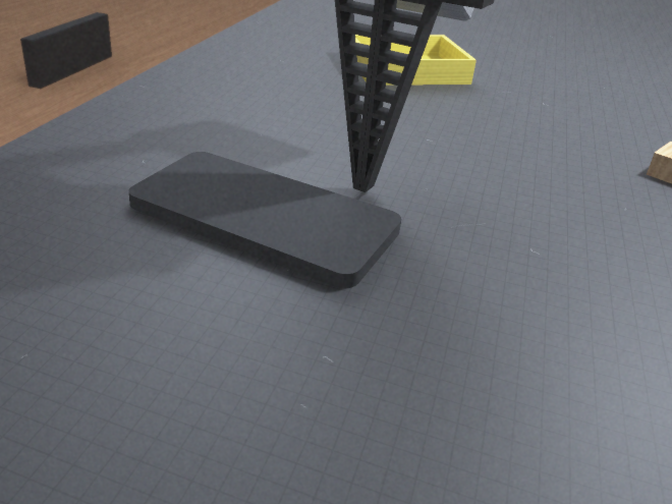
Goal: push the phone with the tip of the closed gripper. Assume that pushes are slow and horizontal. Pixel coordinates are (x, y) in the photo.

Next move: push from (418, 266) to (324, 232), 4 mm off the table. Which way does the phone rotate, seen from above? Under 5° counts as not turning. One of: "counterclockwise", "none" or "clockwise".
none
